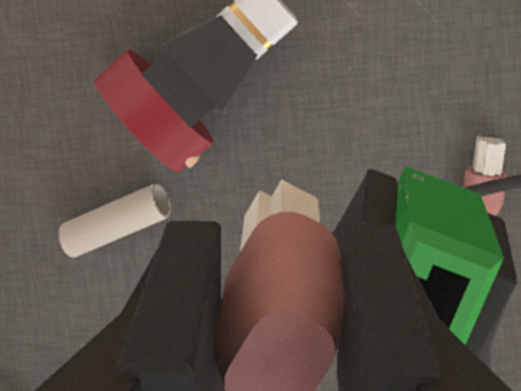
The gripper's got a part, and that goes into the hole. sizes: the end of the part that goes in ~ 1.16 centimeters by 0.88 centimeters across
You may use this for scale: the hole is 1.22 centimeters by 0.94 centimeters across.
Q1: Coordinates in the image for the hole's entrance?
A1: (439, 300)
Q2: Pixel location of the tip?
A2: (282, 217)
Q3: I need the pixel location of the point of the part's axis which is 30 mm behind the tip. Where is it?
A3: (279, 339)
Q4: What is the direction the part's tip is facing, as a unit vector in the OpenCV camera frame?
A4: [0.00, -0.20, 0.98]
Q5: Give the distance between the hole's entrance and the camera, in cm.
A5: 14.0 cm
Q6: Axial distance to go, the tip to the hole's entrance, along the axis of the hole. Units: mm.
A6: 15.5 mm
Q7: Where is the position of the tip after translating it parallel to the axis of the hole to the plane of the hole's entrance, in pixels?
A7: (293, 181)
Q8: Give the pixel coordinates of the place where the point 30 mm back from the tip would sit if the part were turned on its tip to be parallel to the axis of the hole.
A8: (247, 326)
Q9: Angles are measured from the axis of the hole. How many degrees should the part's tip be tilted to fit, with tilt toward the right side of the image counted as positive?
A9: 7°
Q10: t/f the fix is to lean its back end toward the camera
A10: true
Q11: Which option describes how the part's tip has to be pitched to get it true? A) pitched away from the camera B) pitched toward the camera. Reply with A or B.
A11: A
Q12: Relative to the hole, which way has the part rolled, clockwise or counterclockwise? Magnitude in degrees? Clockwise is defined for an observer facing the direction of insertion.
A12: Clockwise, 10 deg
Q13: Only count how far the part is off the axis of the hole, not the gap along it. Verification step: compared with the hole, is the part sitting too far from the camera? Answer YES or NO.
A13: NO
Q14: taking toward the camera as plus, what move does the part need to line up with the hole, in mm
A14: -20.9 mm
